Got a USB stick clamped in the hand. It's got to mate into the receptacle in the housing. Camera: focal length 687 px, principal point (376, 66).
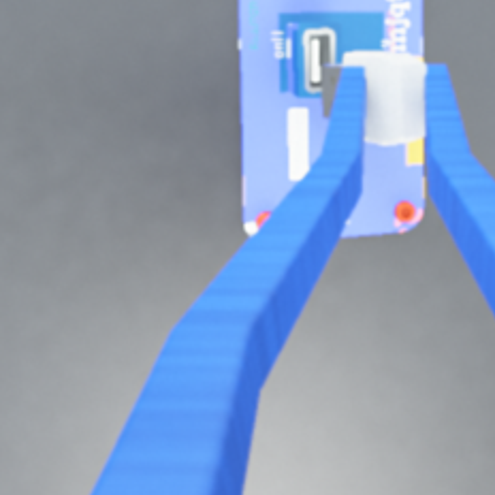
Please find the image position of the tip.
(329, 90)

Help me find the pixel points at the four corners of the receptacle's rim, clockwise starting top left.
(308, 33), (330, 33), (331, 87), (309, 88)

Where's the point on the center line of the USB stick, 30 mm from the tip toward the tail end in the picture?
(408, 100)

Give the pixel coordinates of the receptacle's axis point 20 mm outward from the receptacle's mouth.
(337, 64)

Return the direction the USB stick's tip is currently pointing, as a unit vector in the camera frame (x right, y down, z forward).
[-0.55, -0.03, 0.84]

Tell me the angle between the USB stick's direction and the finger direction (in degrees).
43°

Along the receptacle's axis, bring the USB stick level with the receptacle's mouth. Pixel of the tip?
(324, 88)

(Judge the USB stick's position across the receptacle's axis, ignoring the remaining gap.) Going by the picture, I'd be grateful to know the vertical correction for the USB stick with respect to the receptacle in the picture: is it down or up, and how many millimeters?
Up, 6.6 mm

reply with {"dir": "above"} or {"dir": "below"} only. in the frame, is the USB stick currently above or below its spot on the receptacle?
{"dir": "below"}

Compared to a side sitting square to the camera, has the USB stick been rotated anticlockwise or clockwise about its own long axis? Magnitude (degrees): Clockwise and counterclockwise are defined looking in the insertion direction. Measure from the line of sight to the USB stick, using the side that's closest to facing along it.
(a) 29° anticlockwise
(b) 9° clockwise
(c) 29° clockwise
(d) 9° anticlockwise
d

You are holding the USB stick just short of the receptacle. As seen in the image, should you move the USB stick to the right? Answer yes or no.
No

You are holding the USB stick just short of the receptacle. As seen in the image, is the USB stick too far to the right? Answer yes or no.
Yes

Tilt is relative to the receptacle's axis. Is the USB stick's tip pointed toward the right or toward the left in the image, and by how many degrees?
Toward the left, 18°

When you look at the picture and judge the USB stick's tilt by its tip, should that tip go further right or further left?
The tip should go further right.

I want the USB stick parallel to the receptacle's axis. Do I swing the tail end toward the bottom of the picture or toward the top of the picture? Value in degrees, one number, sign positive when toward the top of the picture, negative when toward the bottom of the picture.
-1
